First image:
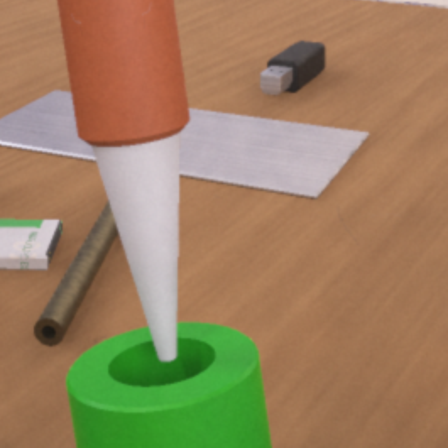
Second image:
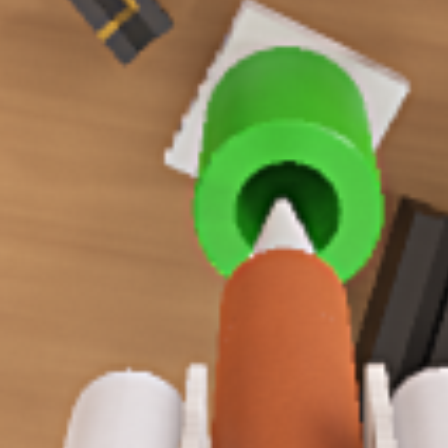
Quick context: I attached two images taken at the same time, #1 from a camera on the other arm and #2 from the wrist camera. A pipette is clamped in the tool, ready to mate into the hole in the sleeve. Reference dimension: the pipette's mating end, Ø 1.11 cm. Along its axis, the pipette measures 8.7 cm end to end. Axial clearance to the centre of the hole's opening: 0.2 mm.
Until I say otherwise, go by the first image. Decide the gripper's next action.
It's lined up and straight, so slide it straight in.
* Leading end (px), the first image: (167, 357)
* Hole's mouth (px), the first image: (161, 360)
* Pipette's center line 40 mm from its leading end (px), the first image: (122, 45)
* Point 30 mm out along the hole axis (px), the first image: (126, 128)
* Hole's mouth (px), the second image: (287, 212)
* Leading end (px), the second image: (282, 208)
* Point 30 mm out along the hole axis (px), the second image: (289, 313)
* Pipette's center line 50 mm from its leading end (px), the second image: (285, 394)
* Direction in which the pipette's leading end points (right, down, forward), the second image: [0.01, -0.19, 0.98]
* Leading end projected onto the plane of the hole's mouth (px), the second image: (282, 208)
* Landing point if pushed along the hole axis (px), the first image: (167, 358)
